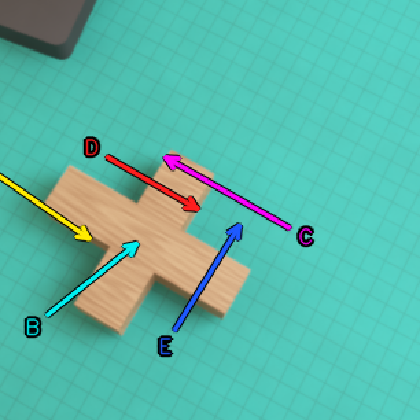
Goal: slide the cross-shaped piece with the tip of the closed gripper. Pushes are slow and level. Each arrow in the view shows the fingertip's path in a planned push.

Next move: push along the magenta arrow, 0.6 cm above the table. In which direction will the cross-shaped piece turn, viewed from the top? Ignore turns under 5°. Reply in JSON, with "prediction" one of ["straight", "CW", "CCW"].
{"prediction": "CCW"}

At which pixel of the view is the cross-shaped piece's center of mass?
(146, 242)
